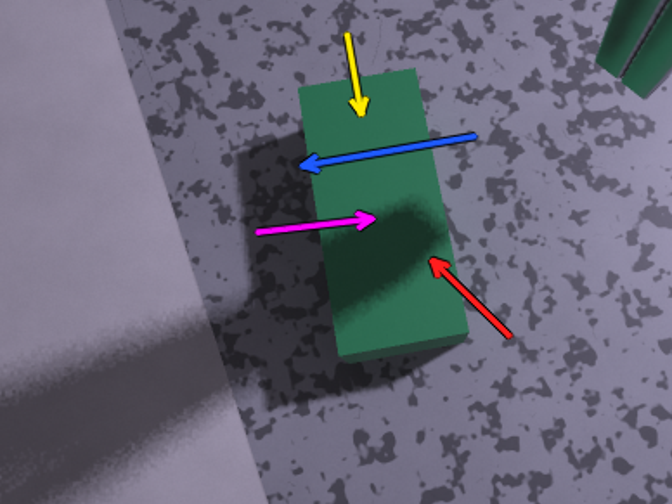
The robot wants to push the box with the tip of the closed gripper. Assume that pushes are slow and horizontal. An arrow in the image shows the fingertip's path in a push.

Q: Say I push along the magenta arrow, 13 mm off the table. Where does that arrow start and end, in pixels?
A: From (257, 232) to (372, 218)

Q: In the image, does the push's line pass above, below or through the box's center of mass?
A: Through it

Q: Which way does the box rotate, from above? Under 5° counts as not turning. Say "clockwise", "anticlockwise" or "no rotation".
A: no rotation
